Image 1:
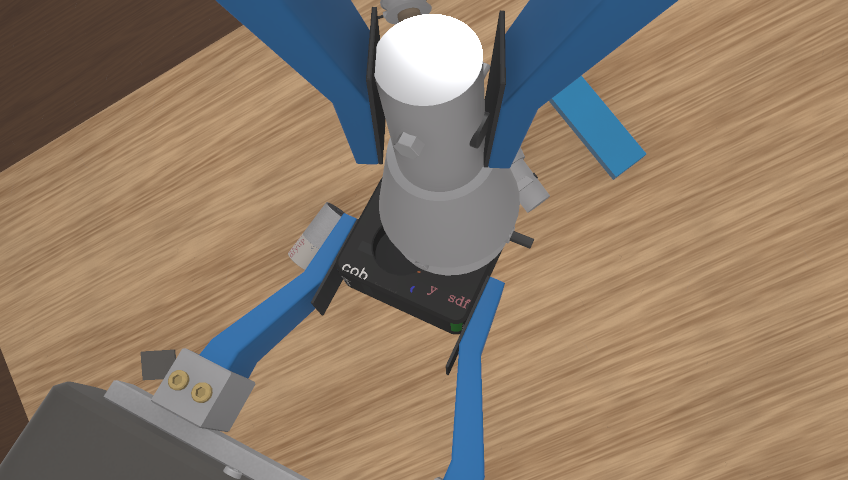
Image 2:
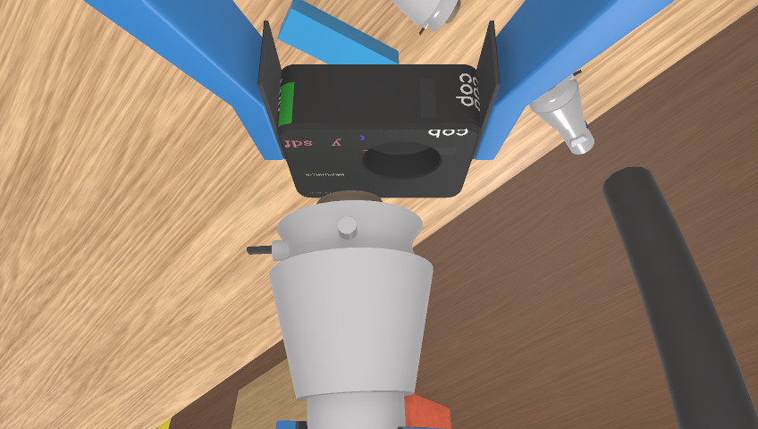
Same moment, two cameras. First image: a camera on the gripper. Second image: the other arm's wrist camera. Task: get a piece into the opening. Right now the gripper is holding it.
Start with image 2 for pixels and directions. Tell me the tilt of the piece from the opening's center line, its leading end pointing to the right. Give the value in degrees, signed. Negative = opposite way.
-3
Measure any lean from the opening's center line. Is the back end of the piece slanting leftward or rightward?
It slants rightward.
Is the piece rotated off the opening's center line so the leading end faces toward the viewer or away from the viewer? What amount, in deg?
1° away
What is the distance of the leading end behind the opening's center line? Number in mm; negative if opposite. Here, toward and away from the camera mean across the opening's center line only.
+10
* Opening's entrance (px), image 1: (402,245)
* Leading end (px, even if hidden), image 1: (452,226)
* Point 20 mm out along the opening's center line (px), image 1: (396,220)
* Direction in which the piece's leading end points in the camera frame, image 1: [0.10, 0.36, 0.93]
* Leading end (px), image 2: (349,204)
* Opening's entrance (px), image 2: (401,162)
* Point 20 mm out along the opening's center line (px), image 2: (402,242)
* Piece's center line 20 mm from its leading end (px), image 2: (352,283)
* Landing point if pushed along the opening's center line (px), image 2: (350,180)
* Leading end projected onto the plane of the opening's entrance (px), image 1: (452,234)
